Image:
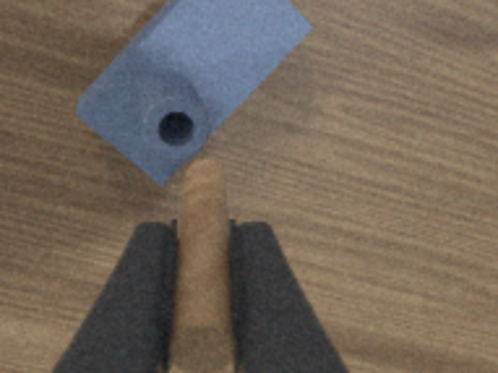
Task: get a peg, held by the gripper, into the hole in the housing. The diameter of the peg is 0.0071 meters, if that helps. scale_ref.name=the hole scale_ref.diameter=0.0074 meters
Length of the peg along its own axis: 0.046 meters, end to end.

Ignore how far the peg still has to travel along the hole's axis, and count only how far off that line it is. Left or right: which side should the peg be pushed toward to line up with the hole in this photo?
left
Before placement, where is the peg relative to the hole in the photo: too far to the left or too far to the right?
It's too far to the right.
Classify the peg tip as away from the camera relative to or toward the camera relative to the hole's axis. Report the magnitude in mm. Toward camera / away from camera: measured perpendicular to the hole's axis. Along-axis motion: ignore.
away, 2.5 mm
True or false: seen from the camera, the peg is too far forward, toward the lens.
False
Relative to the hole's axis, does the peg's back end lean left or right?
left
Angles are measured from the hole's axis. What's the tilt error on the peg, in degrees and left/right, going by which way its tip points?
8° right
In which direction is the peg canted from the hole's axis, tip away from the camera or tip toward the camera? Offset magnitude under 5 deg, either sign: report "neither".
neither
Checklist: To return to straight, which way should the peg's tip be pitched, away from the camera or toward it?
The tip should be pitched 3° away from the camera.
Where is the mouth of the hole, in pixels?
(176, 129)
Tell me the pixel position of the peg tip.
(205, 177)
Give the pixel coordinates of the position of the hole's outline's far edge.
(181, 145)
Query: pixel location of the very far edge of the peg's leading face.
(211, 195)
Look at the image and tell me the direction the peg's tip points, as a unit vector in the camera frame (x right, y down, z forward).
[-0.04, -0.38, 0.92]
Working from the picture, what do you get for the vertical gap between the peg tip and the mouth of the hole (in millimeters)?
24.7 mm
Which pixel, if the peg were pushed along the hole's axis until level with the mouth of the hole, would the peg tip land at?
(191, 136)
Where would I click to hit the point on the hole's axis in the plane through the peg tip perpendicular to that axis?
(187, 168)
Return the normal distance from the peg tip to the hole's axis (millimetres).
3.5 mm
